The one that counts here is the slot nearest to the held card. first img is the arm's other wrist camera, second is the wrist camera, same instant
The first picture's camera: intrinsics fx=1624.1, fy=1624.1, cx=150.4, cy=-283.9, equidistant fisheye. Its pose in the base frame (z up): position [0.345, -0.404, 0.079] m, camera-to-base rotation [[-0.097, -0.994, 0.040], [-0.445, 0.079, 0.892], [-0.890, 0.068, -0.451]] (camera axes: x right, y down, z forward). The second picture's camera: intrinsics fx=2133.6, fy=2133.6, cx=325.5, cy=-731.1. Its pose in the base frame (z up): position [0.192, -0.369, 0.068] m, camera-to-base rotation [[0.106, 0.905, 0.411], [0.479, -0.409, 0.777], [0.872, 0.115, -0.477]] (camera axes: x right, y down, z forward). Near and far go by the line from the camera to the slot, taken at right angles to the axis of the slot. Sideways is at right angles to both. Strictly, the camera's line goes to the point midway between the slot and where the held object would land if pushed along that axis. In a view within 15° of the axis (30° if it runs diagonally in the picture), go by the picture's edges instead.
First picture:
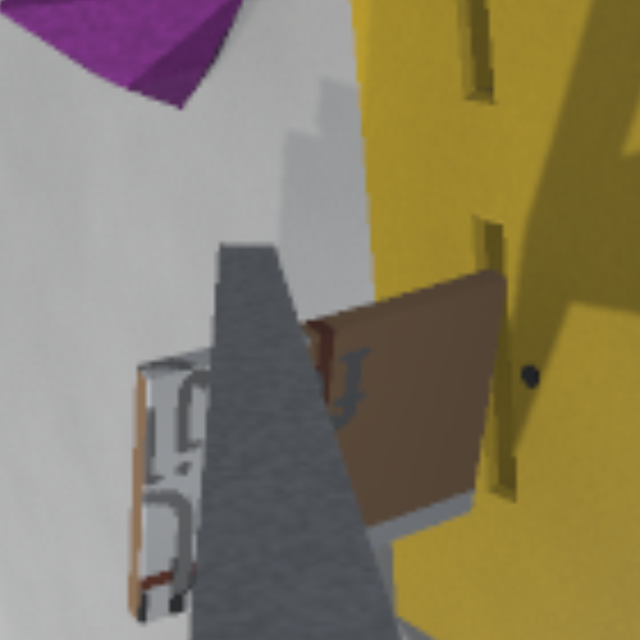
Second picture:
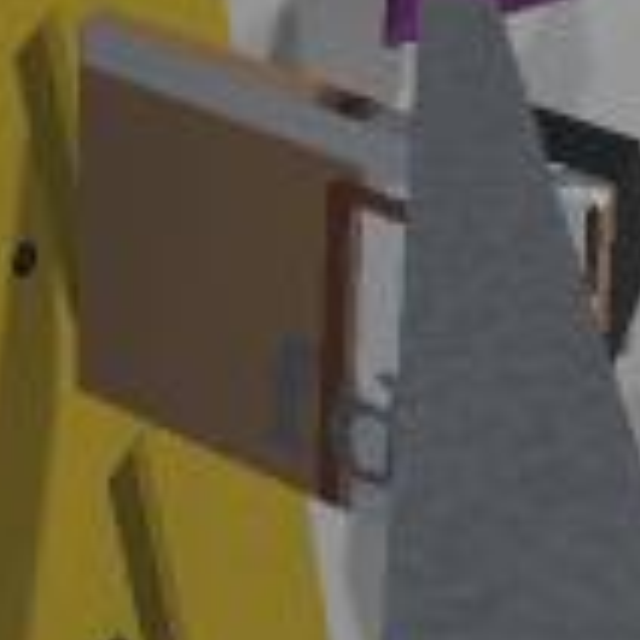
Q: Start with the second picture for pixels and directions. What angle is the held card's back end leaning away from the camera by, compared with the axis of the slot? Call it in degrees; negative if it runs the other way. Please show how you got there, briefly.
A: Leading end at (86, 198)
20 mm back along its center line: (388, 320)
If it were straight, that would be at (388, 317)
The difference has a component of 1.3 px away from the camera
At about 6.65 px/mm, that's 1.3 / 6.65 = 0.2 mm
Its back end leans asin(0.2 / 20) = 1° that way, so its leading end points towards the camera
Answer: 1

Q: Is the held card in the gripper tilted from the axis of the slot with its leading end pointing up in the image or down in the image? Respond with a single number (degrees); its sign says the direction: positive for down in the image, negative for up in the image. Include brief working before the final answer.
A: Leading end at (86, 198)
20 mm back along its center line: (388, 320)
If it were straight, that would be at (388, 317)
The difference has a component of 2.8 px down in the image
At about 20.27 px/mm, that's 2.8 / 20.27 = 0.1 mm
Its back end leans asin(0.1 / 20) = 0° that way
Answer: 0

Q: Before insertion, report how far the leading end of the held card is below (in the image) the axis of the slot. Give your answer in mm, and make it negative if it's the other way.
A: -0.2

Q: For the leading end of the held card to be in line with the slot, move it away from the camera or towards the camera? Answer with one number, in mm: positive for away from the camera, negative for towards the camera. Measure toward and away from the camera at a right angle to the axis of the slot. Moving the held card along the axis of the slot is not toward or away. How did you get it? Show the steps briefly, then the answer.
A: The second picture: leading end at (86, 198), slot at (69, 195)
The first picture: leading end at (483, 394), slot at (495, 361)
Let g be the gap along the axis, d the offset away from the second picture's camera, and s the offset downward in the second picture
s ≈ -0.2 mm
In the second picture it looks 1.0 mm out along the axis: 0.87 g + 0.48 d = 1.0
In the first picture it looks 2.3 mm across the axis (down is positive): -0.99 d - 0.14 s = 2.3
Solving: g = 2.4 mm, d = -2.3 mm
Answer: 2.3

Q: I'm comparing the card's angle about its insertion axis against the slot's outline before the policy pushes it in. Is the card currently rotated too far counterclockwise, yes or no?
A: No.

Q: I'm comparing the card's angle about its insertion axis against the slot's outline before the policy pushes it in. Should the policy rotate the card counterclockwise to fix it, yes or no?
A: Yes.
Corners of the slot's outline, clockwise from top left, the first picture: (477, 221), (498, 227), (512, 495), (491, 485)
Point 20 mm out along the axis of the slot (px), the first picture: (293, 429)
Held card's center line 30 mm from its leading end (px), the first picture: (161, 495)
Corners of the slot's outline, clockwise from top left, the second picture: (50, 22), (113, 321), (87, 357), (22, 56)
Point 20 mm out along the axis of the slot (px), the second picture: (363, 311)
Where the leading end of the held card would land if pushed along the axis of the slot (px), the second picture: (53, 185)
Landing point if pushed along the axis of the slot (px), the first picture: (505, 386)

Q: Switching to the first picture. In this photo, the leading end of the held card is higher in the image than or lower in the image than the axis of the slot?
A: Lower

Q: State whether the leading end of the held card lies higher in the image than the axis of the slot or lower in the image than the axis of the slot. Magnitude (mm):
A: Lower, 2.3 mm
